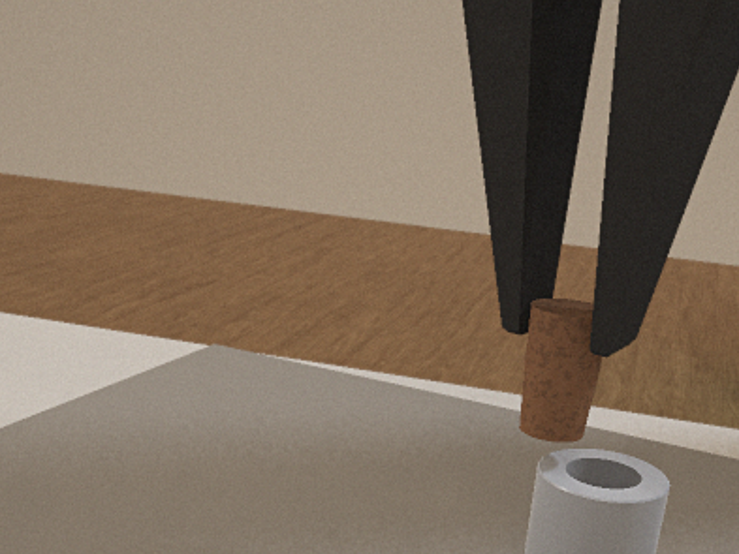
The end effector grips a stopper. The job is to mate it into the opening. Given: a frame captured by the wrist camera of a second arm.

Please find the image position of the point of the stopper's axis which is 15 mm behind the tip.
[561, 367]
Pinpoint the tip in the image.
[551, 430]
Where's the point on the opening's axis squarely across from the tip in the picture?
[608, 443]
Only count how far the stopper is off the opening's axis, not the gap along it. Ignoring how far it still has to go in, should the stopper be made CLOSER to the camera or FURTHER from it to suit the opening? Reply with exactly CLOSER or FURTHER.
CLOSER
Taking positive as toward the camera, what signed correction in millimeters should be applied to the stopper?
+2.4 mm
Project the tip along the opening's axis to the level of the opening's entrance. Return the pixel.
[546, 460]
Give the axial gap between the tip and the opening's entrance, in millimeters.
7.3
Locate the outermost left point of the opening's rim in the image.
[565, 467]
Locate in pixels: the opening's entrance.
[603, 473]
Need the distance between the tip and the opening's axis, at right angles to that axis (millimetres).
13.3
